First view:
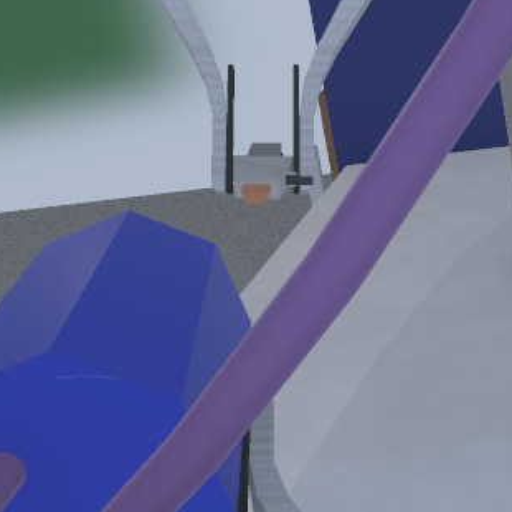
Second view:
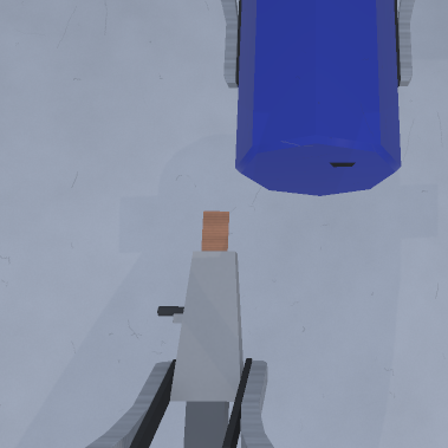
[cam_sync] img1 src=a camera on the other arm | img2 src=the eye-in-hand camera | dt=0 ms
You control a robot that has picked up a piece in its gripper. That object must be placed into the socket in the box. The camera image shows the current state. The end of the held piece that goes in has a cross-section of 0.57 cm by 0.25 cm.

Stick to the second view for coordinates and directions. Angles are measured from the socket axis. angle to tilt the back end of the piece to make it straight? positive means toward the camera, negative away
+5.3°

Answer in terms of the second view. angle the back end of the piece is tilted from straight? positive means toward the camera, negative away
-5.3°

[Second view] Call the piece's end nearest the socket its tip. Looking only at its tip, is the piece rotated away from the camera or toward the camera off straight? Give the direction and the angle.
Toward the camera, 5.3°

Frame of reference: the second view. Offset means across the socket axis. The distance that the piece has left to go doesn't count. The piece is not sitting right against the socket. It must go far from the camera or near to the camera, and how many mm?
Far from the camera, by 10.6 mm.

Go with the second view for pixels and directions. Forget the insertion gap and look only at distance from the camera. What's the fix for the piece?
Move it away from the camera.

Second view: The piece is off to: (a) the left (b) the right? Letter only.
a

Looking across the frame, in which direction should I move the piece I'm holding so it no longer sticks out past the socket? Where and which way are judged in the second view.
To the right.
